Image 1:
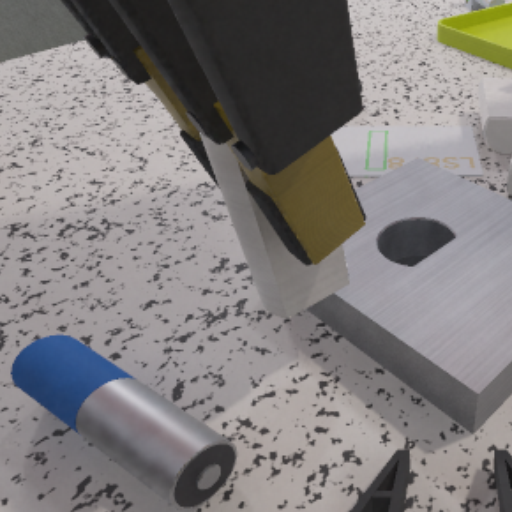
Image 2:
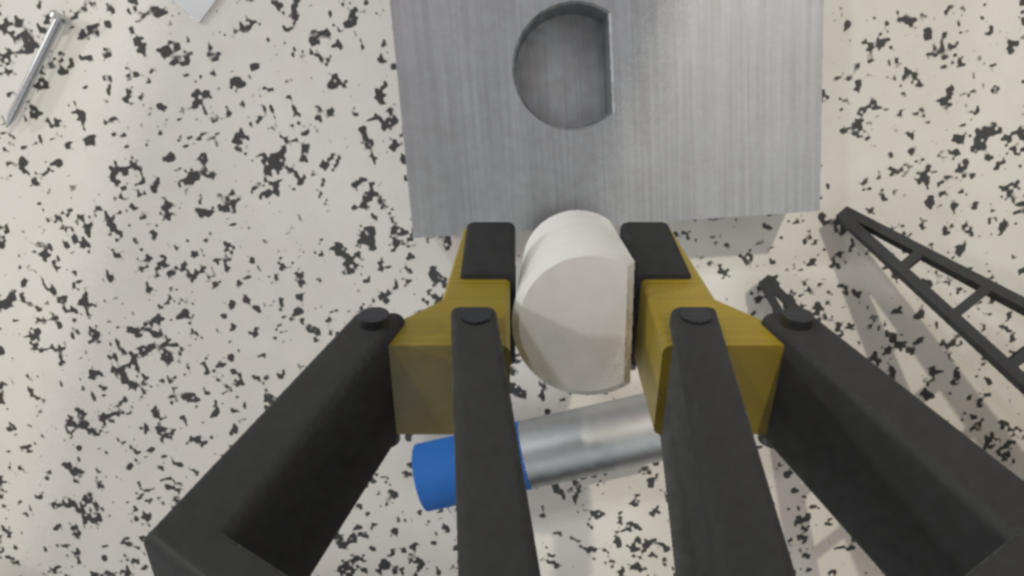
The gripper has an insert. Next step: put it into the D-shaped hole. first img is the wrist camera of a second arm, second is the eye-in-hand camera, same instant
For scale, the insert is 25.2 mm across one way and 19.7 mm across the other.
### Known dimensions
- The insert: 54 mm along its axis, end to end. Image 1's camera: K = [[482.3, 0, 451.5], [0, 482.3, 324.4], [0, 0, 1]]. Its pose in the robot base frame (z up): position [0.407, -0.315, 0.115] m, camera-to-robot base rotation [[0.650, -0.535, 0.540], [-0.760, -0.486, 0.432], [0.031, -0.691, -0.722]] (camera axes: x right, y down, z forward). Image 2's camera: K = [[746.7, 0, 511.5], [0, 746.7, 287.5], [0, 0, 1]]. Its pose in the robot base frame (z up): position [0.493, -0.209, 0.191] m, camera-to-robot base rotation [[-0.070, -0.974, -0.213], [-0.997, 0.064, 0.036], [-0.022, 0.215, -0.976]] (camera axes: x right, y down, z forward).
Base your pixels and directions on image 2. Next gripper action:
Turn the insert 4 degrees counterclockwise, as seen from its top. Move the insert 1.0 mm left and 44.4 mm up in the image. Then slide it straight in.
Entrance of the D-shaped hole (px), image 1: [417, 240]
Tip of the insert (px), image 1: [306, 291]
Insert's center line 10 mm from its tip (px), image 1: [299, 264]
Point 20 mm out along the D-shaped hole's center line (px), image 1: [416, 188]
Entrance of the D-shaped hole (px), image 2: [574, 66]
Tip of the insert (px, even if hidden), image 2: [576, 263]
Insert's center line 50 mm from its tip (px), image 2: [587, 318]
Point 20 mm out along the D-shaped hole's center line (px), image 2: [580, 59]
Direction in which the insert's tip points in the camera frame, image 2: [0.05, -0.22, 0.98]
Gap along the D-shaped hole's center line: 4.6 mm
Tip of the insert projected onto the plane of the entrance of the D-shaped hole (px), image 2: [575, 259]
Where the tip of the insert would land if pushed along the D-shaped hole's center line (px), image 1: [309, 303]
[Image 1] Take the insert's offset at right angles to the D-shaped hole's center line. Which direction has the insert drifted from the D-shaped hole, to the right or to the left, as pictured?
It has drifted to the left.
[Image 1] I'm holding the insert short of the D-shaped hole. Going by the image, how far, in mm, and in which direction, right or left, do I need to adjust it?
36.2 mm, right
